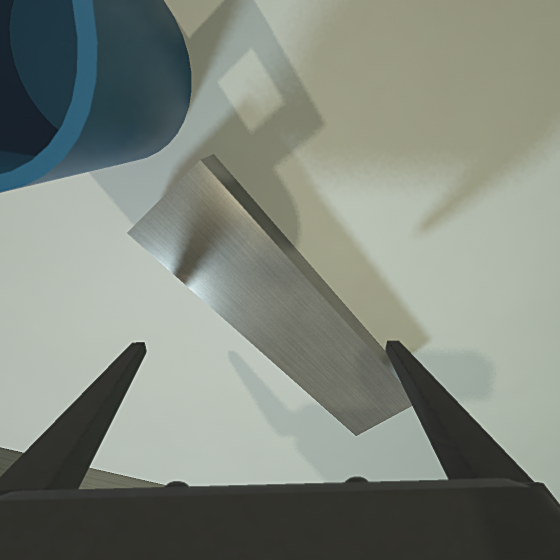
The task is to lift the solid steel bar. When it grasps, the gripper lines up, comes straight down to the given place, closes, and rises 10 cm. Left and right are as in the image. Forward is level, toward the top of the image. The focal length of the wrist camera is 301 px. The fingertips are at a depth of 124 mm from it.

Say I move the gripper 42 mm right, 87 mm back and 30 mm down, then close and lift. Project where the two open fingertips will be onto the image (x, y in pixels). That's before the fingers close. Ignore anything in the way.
(257, 424) and (412, 422)

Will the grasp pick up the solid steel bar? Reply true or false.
false
